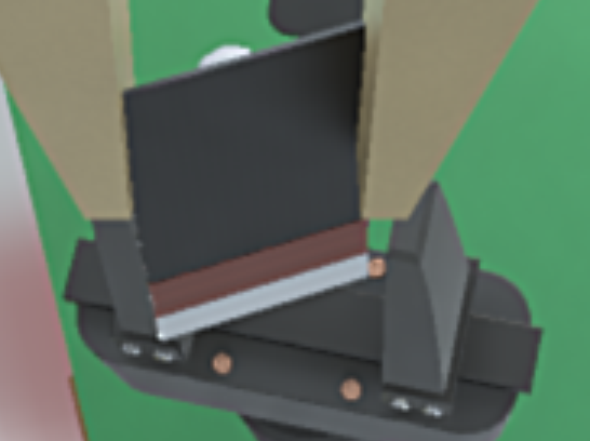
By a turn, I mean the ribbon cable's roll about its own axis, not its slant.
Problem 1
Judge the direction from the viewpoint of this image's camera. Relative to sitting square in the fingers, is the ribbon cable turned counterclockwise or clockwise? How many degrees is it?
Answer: 18° counterclockwise
